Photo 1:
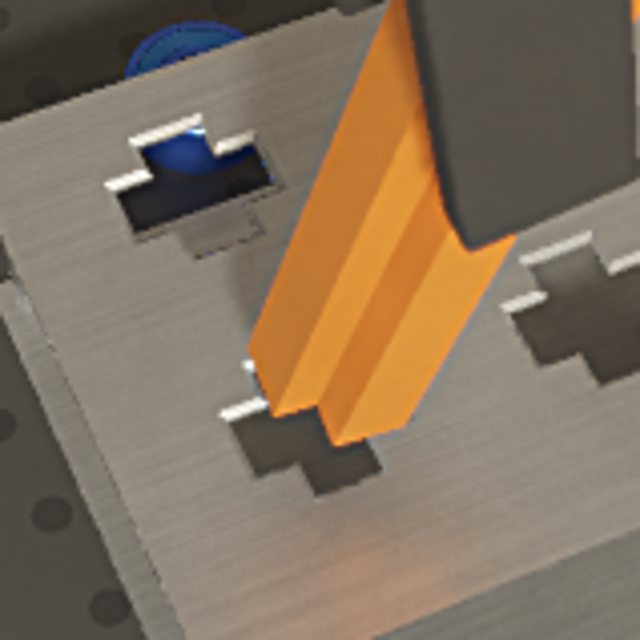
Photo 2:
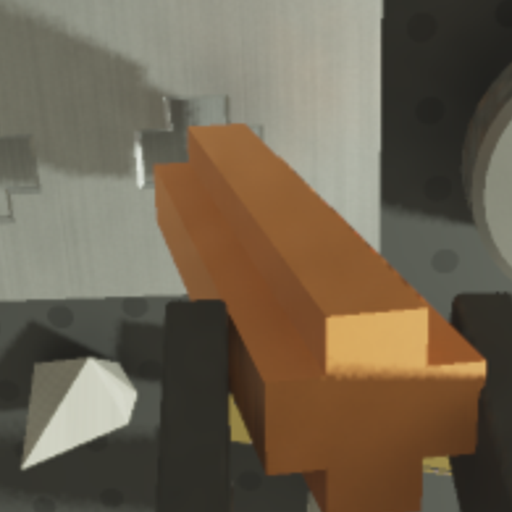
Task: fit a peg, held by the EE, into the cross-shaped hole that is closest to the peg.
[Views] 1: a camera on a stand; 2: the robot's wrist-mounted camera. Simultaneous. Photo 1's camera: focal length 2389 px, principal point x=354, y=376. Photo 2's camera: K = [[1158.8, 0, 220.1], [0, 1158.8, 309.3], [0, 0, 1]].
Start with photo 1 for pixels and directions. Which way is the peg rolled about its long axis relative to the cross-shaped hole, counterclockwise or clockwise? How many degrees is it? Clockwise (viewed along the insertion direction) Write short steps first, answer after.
Across its leading end, its midline runs from x=308, y=286 to x=369, y=436
Matched to the cross-shaped hole, that would run from x=305, y=287 to x=372, y=435
So it's rolled about 2° clockwise
=> Clockwise, 2°

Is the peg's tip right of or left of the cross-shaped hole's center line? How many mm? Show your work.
Leading end at x=338, y=360, cross-shaped hole at x=316, y=416
Gap along the axis ≈ 19.6 mm
Pushed straight in, it lands at x=338, y=436
Its miss has a component of 22.3 px right
Scale that way ≈ 7.07 px/mm
Offset = 22.3 / 7.07 = 3.2 mm
=> Right, 3.2 mm

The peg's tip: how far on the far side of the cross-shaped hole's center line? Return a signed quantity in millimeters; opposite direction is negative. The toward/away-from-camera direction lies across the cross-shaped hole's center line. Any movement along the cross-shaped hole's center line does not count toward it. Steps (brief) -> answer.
Photo 1: leading end at x=338, y=360, cross-shaped hole at x=316, y=416
Photo 2: leading end at x=218, y=188, cross-shaped hole at x=200, y=157
Let g be the gap along the axis, d the offset away from photo 1's camera, and s the offset to the right in photo 1
s ≈ 3.2 mm
In photo 1 it looks 7.4 mm out along the axis: 0.52 g + 0.85 d - 0.01 s = 7.4
In photo 2 it looks 4.0 mm across the axis (right is positive): -0.98 d + 0.21 s = 4.0
Solving: g = 19.8 mm, d = -3.4 mm
=> -3.4

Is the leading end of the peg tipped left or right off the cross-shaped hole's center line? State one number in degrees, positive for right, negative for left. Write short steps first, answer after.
Leading end at x=338, y=360
50 mm back along its center line: x=428, y=181
If it were straight, that would be at x=336, y=126
The difference has a component of 90.0 px right
At about 8.62 px/mm, that's 90.0 / 8.62 = 10.4 mm
Its back end leans asin(10.4 / 50) = 12° that way, so its leading end points left
=> -12

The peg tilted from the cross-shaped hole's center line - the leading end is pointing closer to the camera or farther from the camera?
Farther

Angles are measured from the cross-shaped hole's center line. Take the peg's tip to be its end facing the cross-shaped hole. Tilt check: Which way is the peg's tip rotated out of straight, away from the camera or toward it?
The tip is rotated 8° away from the camera.
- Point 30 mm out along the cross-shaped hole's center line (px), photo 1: x=313, y=296
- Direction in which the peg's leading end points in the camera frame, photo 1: [-0.21, 0.41, 0.89]
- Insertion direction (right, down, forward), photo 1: [0.00, 0.54, 0.84]
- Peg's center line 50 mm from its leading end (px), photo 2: x=277, y=275
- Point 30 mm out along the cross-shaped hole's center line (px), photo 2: x=191, y=221
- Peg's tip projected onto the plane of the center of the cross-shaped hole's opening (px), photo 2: x=222, y=149
